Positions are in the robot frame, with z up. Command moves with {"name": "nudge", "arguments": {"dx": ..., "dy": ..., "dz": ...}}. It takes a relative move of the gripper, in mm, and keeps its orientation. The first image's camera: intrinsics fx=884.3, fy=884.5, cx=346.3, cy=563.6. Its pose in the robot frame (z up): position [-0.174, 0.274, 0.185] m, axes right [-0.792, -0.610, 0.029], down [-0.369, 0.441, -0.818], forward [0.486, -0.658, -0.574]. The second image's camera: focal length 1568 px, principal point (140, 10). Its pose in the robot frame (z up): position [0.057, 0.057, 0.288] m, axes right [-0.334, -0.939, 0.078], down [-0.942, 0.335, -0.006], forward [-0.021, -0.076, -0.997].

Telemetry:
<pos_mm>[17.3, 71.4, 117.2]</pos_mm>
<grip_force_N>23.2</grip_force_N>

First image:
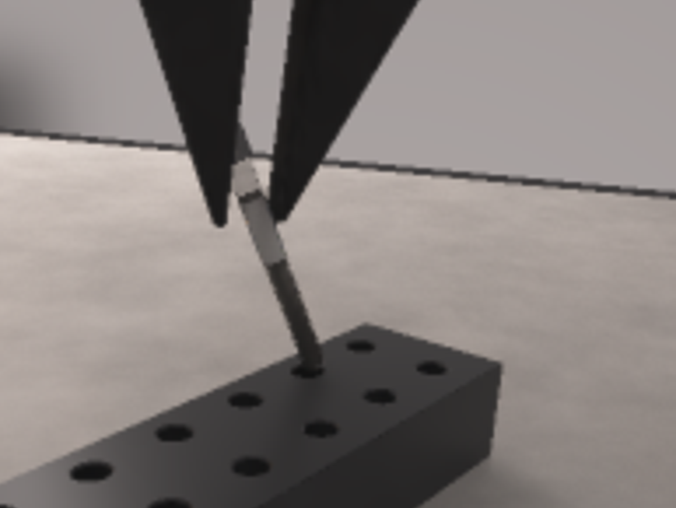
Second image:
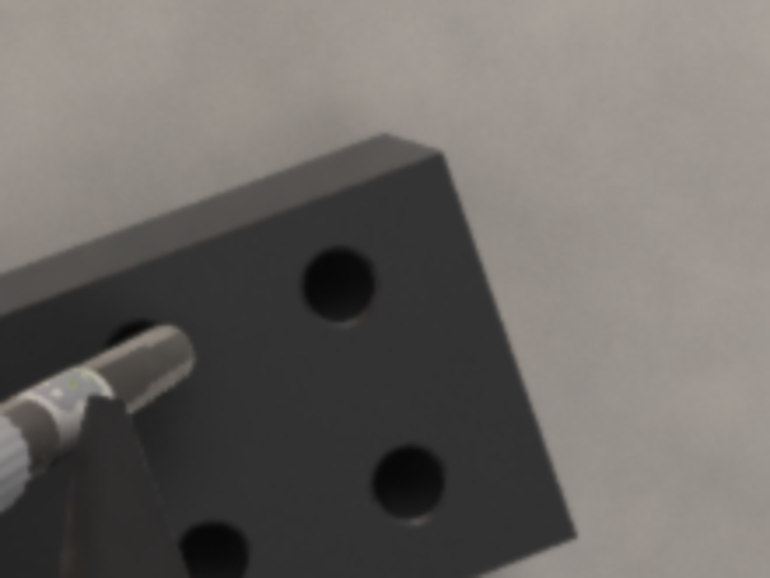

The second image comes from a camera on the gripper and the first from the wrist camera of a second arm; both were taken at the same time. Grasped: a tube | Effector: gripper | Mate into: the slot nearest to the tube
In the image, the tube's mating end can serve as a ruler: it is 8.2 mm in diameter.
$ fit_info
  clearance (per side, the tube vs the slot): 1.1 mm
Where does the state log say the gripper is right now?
[17.3, 71.4, 117.2]
